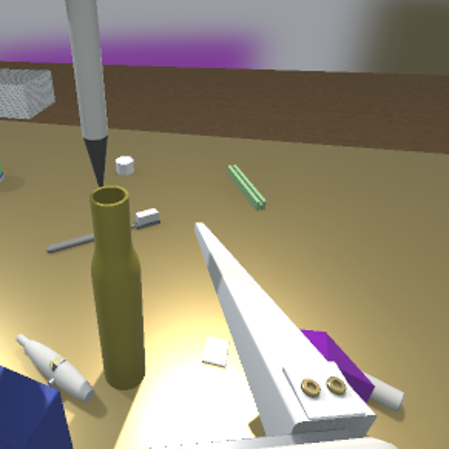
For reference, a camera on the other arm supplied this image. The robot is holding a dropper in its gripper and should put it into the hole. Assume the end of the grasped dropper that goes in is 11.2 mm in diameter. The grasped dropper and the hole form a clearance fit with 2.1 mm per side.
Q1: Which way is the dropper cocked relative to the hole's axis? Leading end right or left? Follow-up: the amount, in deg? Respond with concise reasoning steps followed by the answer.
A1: Leading end at (100, 186)
50 mm back along its center line: (89, 82)
If it were straight, that would be at (90, 82)
The difference has a component of 0.7 px left
At about 2.4 px/mm, that's 0.7 / 2.4 = 0.3 mm
Its tail end leans asin(0.3 / 50) = 0° that way
Final answer: 0 degrees
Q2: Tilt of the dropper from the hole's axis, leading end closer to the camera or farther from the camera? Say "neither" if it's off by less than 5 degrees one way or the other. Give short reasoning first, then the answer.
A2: If it were straight, the dropper would be seen about 61° from end-on
It's seen about 61° from end-on
Its tail end leans 61 - 61 = 0°
Final answer: neither
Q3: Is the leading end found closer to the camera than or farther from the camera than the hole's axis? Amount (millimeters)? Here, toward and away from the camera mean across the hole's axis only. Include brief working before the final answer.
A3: Leading end at (100, 186), hole at (109, 195)
Gap along the axis ≈ 1.7 mm
Pushed straight in, it lands at (101, 189)
Its miss has a component of 7.0 px farther from the camera
Scale that way ≈ 1.05 px/mm
Offset = 7.0 / 1.05 = 6.7 mm
Final answer: 6.7 mm farther
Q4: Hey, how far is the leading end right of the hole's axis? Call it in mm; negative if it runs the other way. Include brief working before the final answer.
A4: Leading end at (100, 186), hole at (109, 195)
Gap along the axis ≈ 1.7 mm
Pushed straight in, it lands at (101, 189)
Its miss has a component of 7.3 px left
Scale that way ≈ 2.09 px/mm
Offset = 7.3 / 2.09 = 3.5 mm
Final answer: -3.5
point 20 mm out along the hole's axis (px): (105, 157)
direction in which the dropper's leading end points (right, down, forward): [0.04, 0.86, 0.51]
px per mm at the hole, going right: 2.1
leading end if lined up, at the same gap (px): (108, 192)
